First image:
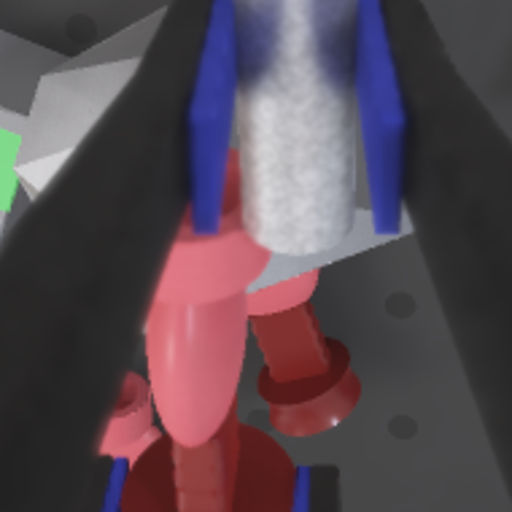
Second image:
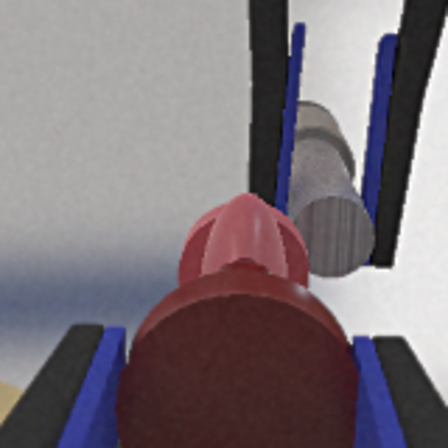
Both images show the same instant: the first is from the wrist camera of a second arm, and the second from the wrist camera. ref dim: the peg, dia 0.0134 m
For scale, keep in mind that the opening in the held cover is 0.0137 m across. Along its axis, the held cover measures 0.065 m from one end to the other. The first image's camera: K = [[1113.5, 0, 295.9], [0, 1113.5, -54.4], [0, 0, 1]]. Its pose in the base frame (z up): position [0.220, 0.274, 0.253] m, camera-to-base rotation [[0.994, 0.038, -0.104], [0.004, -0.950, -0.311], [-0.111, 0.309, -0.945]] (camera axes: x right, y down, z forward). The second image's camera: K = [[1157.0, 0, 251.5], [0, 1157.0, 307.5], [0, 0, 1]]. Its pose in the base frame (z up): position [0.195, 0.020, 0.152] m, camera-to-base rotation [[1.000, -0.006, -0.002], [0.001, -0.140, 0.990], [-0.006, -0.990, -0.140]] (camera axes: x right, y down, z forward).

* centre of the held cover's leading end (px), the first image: x=190, y=189
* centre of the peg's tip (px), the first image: x=298, y=215
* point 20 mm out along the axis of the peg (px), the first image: x=300, y=339
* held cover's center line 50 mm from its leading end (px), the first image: x=208, y=467
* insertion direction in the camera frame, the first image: [-0.01, -0.90, -0.44]
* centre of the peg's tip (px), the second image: x=332, y=238
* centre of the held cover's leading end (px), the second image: x=244, y=262
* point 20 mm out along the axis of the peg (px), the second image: x=341, y=269
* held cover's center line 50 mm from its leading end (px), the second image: x=241, y=365
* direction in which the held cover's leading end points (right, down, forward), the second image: [0.00, -0.28, 0.96]
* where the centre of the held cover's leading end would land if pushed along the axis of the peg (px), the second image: x=244, y=261
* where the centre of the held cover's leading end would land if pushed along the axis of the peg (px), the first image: x=189, y=188
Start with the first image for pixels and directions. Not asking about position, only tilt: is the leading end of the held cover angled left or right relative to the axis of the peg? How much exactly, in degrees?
0°
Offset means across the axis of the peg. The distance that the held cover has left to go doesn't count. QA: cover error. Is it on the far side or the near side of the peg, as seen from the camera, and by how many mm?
Far side, 6 mm
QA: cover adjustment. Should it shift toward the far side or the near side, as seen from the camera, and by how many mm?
Near side, 6 mm
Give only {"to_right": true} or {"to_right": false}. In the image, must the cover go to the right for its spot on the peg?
{"to_right": true}
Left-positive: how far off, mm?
13 mm
